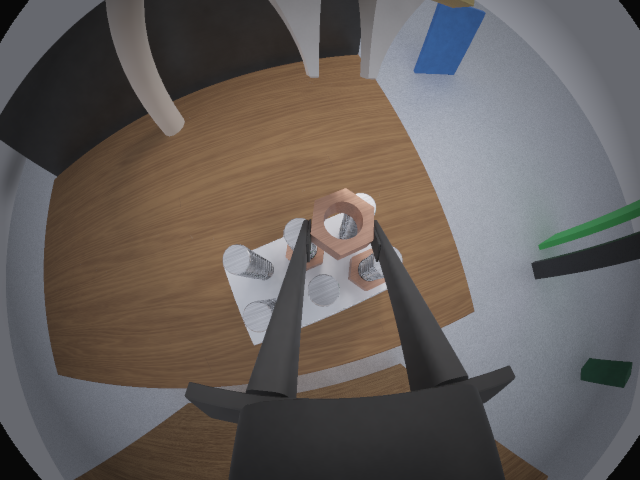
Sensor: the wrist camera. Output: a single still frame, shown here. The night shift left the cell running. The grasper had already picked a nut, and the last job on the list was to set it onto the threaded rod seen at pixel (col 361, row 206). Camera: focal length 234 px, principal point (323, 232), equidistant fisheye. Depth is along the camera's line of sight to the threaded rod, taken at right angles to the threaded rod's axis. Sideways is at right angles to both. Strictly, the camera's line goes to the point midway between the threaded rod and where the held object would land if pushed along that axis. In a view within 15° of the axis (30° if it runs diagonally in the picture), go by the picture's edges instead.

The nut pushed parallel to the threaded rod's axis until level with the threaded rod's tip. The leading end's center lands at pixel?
(339, 232)
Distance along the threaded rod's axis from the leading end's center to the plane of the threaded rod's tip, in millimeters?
9 mm
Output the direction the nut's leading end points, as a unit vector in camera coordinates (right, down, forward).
[-0.04, 0.27, 0.96]
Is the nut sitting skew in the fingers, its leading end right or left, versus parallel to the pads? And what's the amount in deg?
left, 2.3 deg
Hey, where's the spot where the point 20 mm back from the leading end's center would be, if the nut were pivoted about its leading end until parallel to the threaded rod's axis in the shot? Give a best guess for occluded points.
(342, 221)
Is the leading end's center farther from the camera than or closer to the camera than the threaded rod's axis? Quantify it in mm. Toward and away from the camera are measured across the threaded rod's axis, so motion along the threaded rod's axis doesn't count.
closer, 26 mm
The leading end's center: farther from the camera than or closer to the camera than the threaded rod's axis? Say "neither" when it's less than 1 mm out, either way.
closer
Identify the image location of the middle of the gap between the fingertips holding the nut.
(340, 226)
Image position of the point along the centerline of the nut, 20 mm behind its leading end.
(343, 220)
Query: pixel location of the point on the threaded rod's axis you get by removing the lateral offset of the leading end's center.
(363, 202)
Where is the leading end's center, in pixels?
(340, 229)
